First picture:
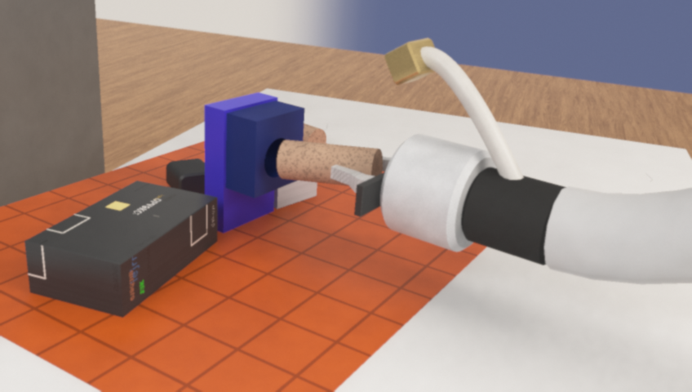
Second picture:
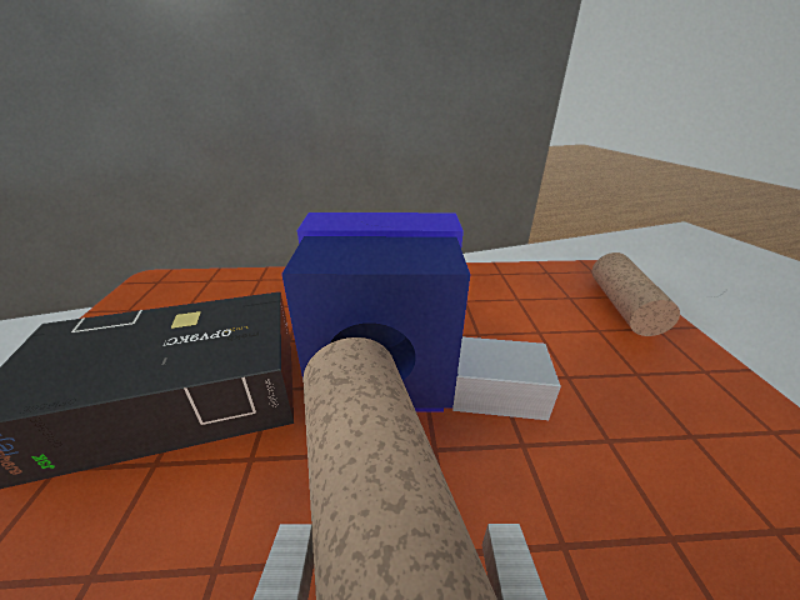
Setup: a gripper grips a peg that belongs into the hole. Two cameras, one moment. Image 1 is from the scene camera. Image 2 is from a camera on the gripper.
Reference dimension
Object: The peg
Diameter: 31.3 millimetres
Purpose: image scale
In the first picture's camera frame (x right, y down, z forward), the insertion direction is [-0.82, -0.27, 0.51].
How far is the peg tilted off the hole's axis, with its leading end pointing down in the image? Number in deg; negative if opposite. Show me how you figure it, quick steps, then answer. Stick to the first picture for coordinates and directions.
Leading end at (284, 159)
50 mm back along its center line: (343, 165)
If it were straight, that would be at (335, 175)
The difference has a component of 11.9 px up in the image
At about 1.29 px/mm, that's 11.9 / 1.29 = 9.2 mm
Its tail end leans asin(9.2 / 50) = 11° that way, so its leading end points down in the image
Answer: 11
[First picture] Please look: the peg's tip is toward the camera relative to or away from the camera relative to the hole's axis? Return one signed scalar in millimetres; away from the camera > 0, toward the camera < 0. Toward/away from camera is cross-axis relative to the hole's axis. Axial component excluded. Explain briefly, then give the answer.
The first picture: leading end at (284, 159), hole at (277, 157)
The second picture: leading end at (350, 376), hole at (371, 358)
Let g be the gap along the axis, d the offset away from the first picture's camera, and s the offset downward in the first picture
s ≈ -0.7 mm
In the first picture it looks 5.9 mm out along the axis: 0.8 g + 0.6 d = 5.9
In the second picture it looks -6.6 mm across the axis (right is positive): 0.95 d - 0.31 s = -6.6
Solving: g = 12.8 mm, d = -7.2 mm
Answer: -7.2
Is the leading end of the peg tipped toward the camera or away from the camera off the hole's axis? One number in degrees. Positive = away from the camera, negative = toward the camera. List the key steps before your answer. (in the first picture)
If it were straight, the peg would be seen about 54° from end-on
It's seen about 67° from end-on
Its tail end leans 67 - 54 = 13° away from the camera, so its leading end points toward the camera
Answer: -13
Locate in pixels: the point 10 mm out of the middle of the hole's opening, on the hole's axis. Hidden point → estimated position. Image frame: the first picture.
(287, 160)
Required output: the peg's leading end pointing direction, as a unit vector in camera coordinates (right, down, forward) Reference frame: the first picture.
[-0.95, -0.11, 0.31]
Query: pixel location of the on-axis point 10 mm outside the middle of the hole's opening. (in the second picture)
(369, 377)
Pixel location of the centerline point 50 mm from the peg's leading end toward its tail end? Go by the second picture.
(385, 520)
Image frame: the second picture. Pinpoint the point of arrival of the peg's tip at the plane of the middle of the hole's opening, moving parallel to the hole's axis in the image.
(354, 351)
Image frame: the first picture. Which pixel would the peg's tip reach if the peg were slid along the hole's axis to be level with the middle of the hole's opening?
(272, 155)
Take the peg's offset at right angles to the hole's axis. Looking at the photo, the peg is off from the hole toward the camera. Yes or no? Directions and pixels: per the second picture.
Yes
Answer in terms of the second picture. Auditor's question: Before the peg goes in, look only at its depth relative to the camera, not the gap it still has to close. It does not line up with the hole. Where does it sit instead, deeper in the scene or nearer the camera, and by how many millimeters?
Nearer the camera, 2.6 mm
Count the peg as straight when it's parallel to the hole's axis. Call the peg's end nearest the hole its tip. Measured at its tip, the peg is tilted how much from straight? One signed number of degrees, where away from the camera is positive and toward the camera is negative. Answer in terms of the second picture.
+7°
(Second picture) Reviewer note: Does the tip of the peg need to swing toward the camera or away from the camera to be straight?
The tip needs to swing 7° toward the camera.
